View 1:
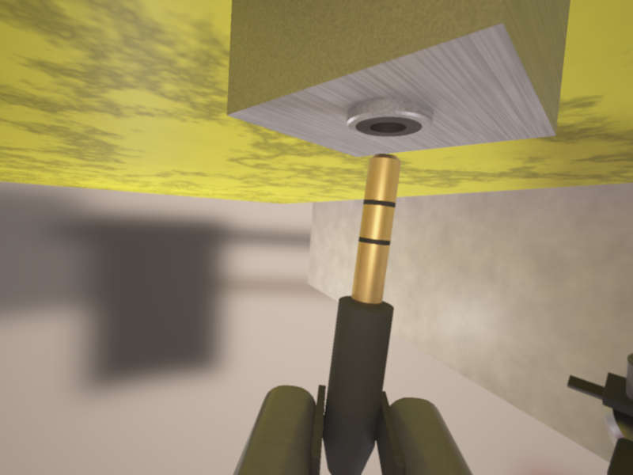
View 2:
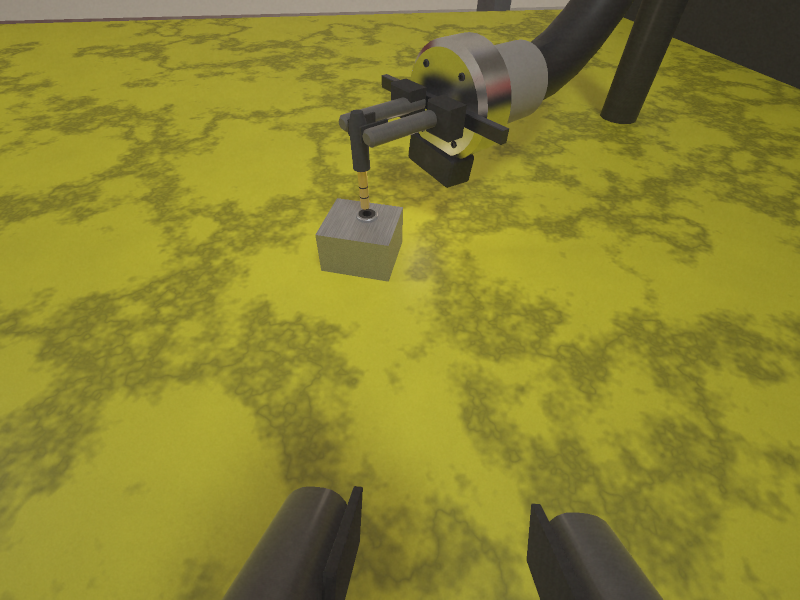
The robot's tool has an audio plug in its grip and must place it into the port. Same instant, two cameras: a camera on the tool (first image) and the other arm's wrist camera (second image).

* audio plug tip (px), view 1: [385, 156]
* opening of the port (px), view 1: [388, 127]
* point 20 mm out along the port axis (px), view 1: [380, 230]
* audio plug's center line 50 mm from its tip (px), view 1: [353, 396]
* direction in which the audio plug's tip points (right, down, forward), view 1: [0.12, -0.99, -0.07]
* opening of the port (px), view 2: [367, 213]
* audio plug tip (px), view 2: [365, 208]
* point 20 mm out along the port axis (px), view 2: [365, 189]
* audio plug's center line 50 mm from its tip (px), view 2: [359, 138]
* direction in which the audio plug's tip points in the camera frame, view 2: [0.02, 0.72, 0.69]
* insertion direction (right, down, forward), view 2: [-0.02, 0.69, 0.72]
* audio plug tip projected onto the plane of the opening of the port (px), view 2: [365, 214]
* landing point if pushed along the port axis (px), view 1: [387, 129]
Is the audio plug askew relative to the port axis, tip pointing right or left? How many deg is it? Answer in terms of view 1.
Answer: right, 3 degrees
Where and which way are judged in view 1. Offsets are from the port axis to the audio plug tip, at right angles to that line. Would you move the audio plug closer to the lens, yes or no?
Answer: Yes
